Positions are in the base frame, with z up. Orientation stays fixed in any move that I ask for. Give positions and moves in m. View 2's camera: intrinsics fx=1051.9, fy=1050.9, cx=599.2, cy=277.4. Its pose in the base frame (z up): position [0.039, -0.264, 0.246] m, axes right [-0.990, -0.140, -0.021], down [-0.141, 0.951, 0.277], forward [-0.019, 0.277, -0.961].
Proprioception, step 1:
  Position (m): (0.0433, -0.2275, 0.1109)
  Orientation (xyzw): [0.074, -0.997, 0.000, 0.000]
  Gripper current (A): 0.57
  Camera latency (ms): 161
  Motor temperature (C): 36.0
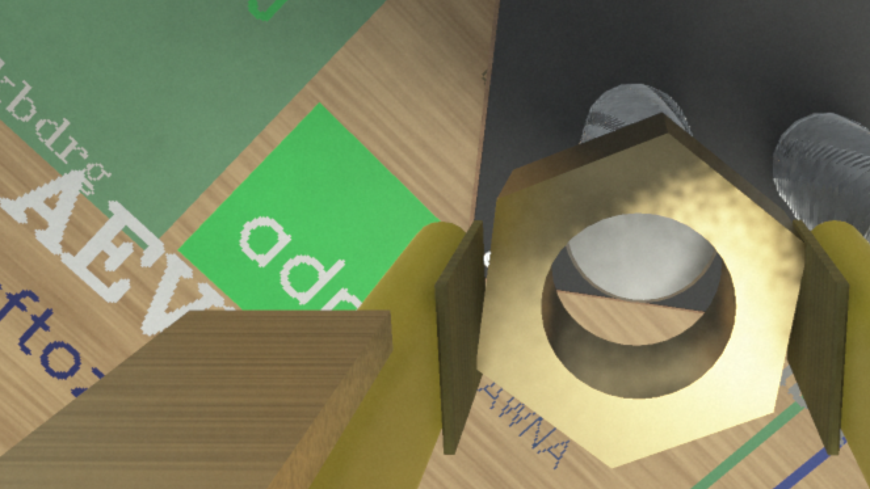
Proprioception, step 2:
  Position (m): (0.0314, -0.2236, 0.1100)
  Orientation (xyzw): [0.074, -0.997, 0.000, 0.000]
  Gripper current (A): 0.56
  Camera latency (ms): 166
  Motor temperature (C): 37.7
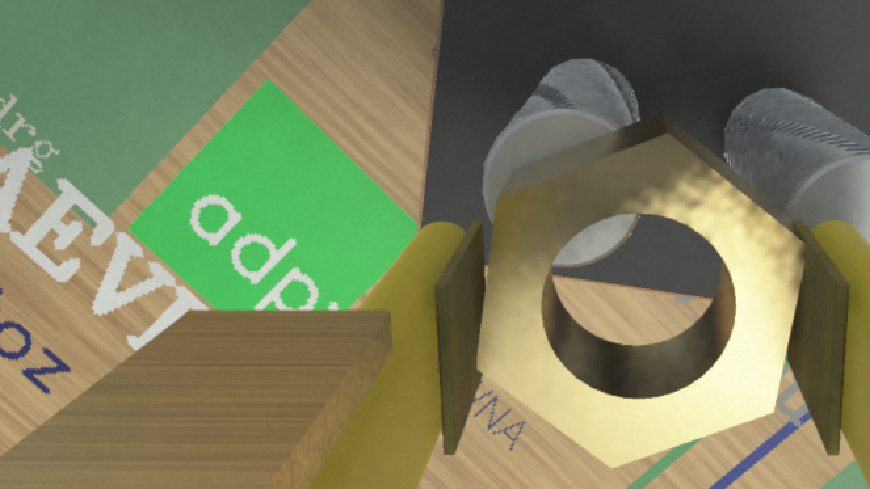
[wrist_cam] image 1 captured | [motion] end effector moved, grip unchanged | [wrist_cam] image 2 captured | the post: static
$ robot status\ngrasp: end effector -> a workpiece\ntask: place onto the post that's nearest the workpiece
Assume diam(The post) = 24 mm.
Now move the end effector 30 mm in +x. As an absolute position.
(0.0614, -0.2236, 0.1100)
